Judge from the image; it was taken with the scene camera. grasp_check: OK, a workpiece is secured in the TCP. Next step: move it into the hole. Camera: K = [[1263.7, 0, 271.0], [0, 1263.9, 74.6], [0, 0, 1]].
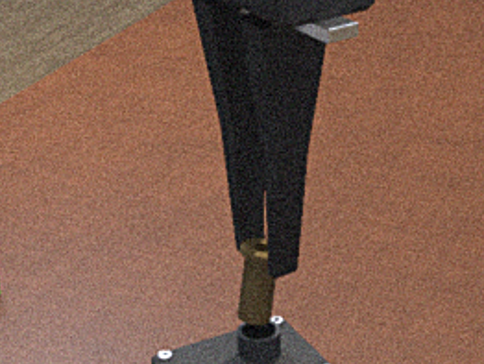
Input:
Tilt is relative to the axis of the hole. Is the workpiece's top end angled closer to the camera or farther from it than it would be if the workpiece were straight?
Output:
It's angled farther from the camera.
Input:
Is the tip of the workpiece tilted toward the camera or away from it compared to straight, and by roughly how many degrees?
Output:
Toward the camera, 5°
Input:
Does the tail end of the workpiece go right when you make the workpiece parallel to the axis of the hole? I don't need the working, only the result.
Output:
no
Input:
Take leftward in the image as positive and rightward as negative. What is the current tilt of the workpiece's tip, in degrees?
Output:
8°
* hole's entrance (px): [258, 329]
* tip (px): [253, 316]
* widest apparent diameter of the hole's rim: 35 px
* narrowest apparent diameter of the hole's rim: 19 px
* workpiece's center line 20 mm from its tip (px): [259, 275]
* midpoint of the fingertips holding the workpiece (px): [266, 262]
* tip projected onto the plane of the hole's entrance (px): [254, 328]
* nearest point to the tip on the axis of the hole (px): [258, 317]
